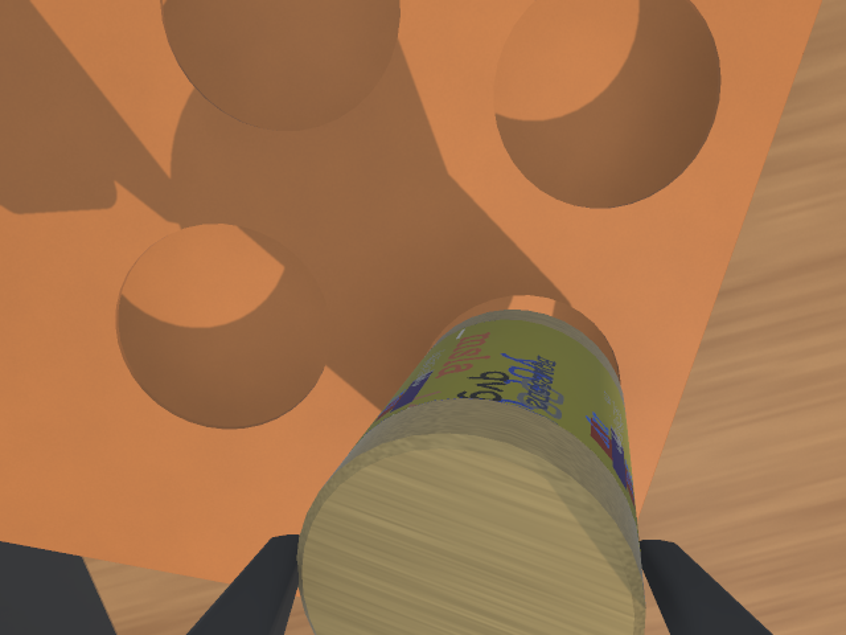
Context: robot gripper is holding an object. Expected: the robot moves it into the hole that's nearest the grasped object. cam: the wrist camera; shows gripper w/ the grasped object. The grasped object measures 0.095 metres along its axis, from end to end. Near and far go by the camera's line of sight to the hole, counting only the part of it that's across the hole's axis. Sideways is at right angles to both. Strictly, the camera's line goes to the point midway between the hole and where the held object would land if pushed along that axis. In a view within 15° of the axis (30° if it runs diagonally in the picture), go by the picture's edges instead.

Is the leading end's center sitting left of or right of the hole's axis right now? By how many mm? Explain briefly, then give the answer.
Leading end at (516, 409), hole at (518, 395)
Gap along the axis ≈ 9.2 mm
Pushed straight in, it lands at (511, 398)
Its miss has a component of 7.9 px left
Scale that way ≈ 3.08 px/mm
Offset = 7.9 / 3.08 = 2.6 mm
=> left, 2.6 mm

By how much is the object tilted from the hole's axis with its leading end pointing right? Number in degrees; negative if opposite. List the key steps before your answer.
Leading end at (516, 409)
50 mm back along its center line: (493, 485)
If it were straight, that would be at (549, 488)
The difference has a component of 50.1 px left
At about 4.11 px/mm, that's 50.1 / 4.11 = 12.2 mm
Its rear end leans asin(12.2 / 50) = 14° that way, so its leading end points right
=> 14
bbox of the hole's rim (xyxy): [417, 295, 620, 487]
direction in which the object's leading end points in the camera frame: [0.24, -0.25, 0.94]
